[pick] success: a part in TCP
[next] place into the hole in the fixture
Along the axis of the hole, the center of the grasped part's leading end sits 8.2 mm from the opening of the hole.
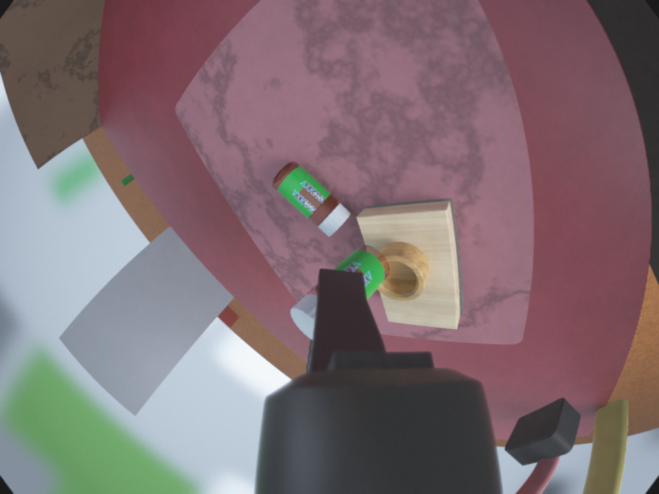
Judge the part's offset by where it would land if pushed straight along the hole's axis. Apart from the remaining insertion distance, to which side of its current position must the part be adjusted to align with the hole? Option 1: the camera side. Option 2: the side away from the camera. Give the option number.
2

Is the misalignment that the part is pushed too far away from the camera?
No

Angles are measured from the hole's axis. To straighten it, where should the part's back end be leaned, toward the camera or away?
It should be leaned toward the camera.

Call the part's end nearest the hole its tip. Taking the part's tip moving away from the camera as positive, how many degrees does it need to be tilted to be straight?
4°

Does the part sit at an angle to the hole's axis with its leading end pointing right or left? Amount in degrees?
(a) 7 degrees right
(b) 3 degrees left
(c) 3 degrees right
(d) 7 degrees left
a

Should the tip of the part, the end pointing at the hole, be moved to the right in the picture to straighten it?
No

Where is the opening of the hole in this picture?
(395, 279)

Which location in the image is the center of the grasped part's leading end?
(372, 261)

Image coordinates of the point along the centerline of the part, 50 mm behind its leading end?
(324, 311)

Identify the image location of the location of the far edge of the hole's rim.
(387, 291)

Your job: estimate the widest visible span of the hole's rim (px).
42 px

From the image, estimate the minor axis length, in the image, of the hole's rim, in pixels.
30 px

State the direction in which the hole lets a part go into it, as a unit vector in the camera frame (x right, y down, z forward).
[0.52, -0.53, 0.67]

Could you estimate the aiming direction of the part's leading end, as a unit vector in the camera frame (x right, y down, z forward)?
[0.63, -0.51, 0.59]

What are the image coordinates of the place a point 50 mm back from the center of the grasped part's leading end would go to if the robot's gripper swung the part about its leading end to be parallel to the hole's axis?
(334, 314)

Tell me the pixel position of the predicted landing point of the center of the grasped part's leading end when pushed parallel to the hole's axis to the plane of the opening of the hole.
(377, 254)
